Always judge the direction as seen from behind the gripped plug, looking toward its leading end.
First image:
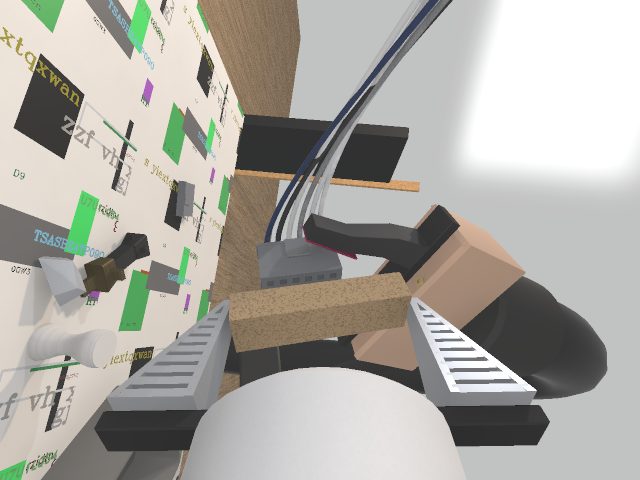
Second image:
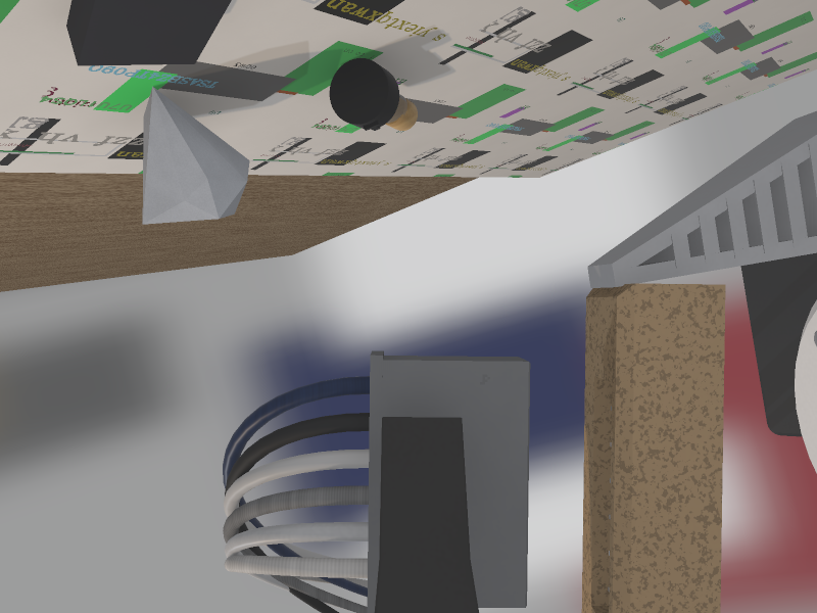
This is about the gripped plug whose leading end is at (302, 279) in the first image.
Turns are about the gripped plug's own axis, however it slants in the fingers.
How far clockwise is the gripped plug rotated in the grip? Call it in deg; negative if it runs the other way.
31.3
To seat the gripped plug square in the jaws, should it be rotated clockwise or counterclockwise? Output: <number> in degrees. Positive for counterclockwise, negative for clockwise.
31.3
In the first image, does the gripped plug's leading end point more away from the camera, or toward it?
toward
